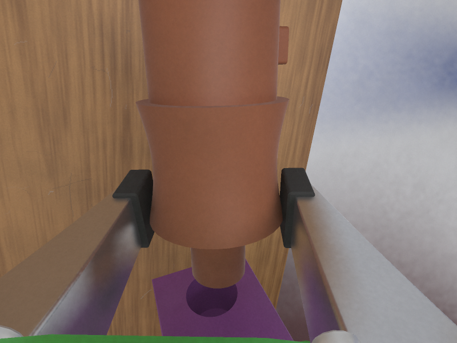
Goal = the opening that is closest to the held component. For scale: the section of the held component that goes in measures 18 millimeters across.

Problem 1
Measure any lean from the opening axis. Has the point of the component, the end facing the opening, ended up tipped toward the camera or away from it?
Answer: Toward the camera
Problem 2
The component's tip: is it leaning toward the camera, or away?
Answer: toward
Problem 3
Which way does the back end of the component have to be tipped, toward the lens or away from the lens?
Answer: Toward the lens
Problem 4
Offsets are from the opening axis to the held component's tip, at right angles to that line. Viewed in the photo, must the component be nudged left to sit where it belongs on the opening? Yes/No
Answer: Yes
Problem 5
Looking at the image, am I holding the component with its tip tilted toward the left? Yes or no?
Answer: Yes
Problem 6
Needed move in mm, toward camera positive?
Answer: -1.6 mm
